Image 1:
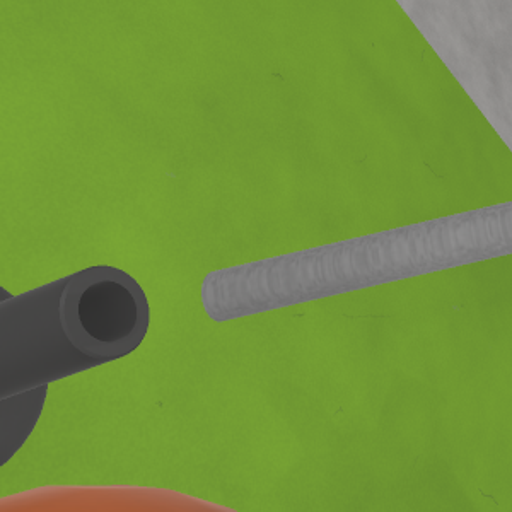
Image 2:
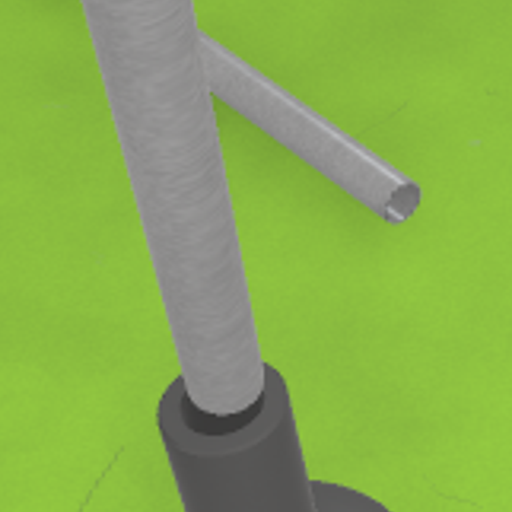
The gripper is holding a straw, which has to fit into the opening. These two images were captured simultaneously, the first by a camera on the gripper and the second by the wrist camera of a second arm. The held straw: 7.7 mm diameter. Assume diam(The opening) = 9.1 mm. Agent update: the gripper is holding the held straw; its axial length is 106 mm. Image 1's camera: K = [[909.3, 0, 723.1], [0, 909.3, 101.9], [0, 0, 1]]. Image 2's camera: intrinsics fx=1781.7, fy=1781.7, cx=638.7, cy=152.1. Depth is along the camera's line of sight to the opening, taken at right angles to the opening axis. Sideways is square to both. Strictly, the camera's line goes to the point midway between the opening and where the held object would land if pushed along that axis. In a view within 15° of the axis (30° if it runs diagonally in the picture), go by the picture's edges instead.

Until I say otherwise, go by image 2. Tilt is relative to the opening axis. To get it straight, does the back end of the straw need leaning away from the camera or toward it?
Away from the camera

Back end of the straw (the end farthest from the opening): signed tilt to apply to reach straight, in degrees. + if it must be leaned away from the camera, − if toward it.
14°

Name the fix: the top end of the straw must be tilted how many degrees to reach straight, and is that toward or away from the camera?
14 degrees away from the camera

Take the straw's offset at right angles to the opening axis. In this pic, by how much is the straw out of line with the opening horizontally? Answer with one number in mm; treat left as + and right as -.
-0.9 mm

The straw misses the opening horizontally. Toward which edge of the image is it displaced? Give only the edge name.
right

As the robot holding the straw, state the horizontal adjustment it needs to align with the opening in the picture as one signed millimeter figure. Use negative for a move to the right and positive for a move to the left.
+0.9 mm

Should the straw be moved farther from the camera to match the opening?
Yes
